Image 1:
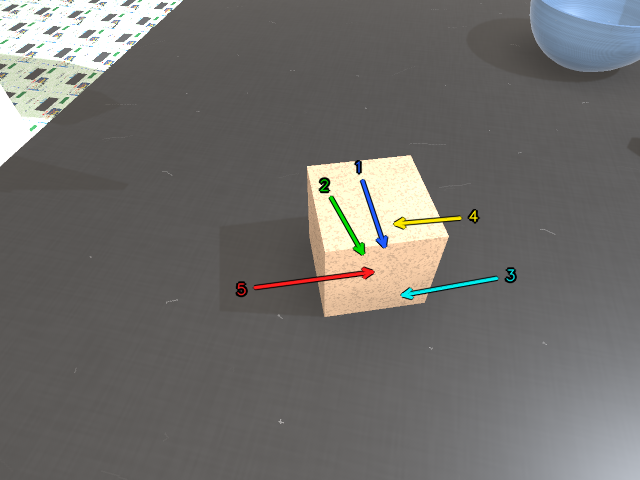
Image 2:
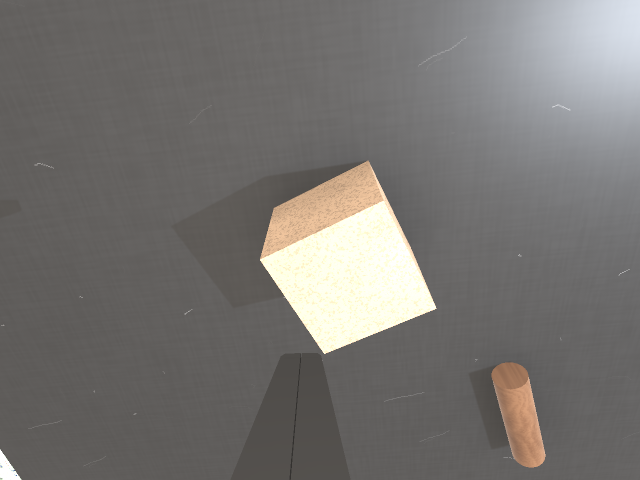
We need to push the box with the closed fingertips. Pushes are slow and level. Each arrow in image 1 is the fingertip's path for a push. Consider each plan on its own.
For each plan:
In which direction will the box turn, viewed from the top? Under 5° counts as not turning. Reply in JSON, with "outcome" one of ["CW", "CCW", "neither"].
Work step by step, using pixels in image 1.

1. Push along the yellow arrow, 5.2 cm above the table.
Center of mass: (367, 236)
Path: (459, 218) to (395, 223)
Looking along the push, its line passes 0.9 cm left of the center of mass.
Pushing on the left turns it clockwise.
Answer: {"outcome": "CW"}

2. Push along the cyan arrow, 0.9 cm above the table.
Center of mass: (367, 236)
Path: (496, 278) to (403, 295)
Looking along the push, its line passes 3.1 cm left of the center of mass.
Pushing on the left turns it clockwise.
Answer: {"outcome": "CW"}

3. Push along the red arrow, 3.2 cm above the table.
Center of mass: (367, 236)
Path: (255, 287) to (371, 272)
Looking along the push, its line passes 2.7 cm right of the center of mass.
Pushing on the right turns it counterclockwise.
Answer: {"outcome": "CCW"}
